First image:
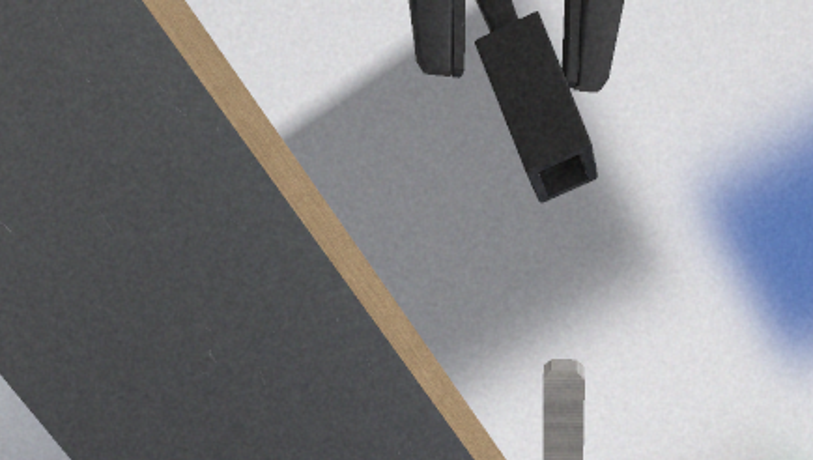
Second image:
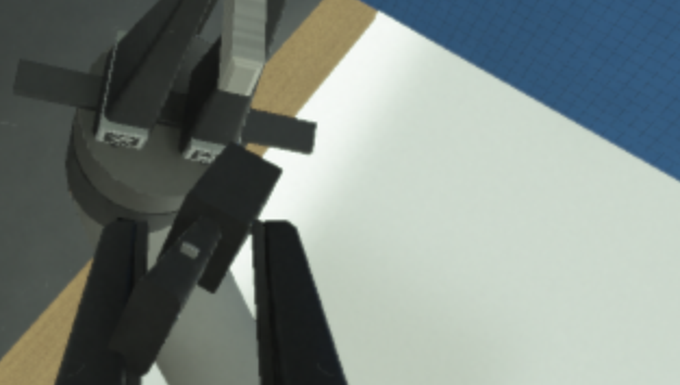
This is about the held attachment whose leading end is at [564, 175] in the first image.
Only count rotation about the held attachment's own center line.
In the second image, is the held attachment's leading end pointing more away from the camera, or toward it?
away
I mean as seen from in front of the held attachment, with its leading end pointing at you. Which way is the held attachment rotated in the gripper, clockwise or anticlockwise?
anticlockwise
